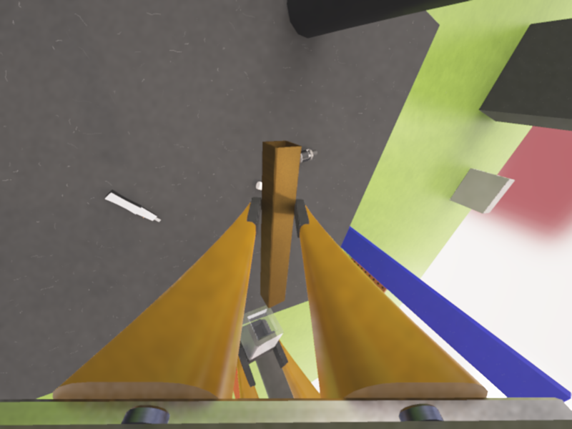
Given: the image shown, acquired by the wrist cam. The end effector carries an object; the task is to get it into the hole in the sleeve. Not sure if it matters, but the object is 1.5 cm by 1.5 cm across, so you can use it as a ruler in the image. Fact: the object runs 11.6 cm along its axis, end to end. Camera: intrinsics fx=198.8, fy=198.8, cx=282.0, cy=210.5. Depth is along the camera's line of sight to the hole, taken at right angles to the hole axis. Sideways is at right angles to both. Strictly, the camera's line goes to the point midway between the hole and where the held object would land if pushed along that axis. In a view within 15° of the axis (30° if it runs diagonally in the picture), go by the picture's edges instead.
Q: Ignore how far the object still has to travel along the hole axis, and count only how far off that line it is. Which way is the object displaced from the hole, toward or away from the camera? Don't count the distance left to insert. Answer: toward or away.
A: away
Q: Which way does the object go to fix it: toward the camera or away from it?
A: Toward the camera, 3.9 mm.
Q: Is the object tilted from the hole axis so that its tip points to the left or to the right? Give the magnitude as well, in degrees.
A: right, 15°
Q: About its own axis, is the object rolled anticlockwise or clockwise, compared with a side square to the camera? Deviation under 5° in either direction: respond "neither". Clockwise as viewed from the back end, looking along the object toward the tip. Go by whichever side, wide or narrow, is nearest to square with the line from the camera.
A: anticlockwise
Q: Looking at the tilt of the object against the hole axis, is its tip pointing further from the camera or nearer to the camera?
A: further
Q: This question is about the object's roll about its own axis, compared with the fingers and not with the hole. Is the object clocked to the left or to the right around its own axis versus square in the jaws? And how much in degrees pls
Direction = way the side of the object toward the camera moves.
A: right, 30°
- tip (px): [272, 296]
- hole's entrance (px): [263, 323]
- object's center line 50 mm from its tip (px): [275, 247]
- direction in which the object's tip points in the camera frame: [-0.06, 0.87, 0.49]
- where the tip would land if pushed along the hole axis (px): [261, 317]
